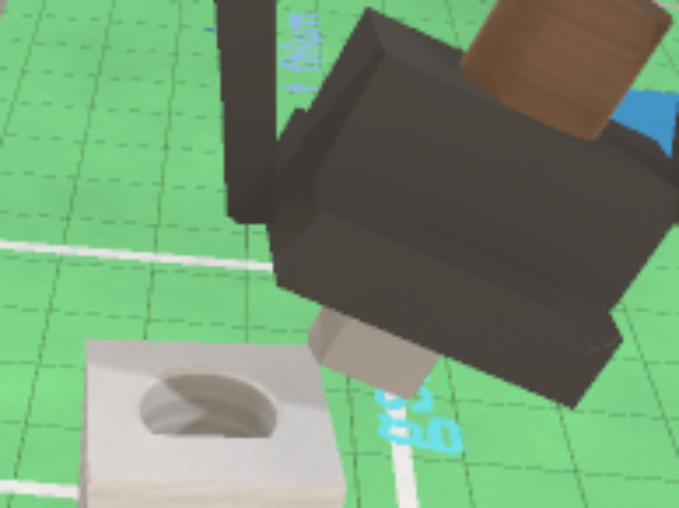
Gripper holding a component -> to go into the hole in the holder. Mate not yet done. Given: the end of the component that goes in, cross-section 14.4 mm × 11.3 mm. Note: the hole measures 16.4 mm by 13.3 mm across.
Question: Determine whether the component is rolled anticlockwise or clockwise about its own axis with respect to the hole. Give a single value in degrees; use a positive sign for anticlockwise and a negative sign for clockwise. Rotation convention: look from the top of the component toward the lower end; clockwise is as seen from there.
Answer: -2

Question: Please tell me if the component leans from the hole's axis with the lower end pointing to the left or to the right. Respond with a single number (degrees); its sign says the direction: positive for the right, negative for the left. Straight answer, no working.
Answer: -21

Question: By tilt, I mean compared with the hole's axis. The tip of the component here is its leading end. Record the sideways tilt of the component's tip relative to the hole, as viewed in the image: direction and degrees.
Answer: Left, 21°

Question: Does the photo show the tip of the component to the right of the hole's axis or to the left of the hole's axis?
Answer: right

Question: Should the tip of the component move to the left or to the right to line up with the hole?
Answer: left

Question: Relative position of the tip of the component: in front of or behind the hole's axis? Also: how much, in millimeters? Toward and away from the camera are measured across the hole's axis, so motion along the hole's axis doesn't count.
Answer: 3.1 mm behind

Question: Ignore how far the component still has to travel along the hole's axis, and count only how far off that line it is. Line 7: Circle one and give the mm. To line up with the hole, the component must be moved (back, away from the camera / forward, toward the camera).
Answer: Forward, toward the camera, 3.1 mm

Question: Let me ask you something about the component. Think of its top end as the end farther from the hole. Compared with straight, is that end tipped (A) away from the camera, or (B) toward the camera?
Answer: A
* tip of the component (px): [359, 365]
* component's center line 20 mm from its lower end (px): [447, 226]
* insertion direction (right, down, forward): [-0.05, 0.86, 0.52]
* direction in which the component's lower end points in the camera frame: [-0.42, 0.79, 0.45]
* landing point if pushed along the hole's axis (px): [352, 412]
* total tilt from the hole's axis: 22 deg
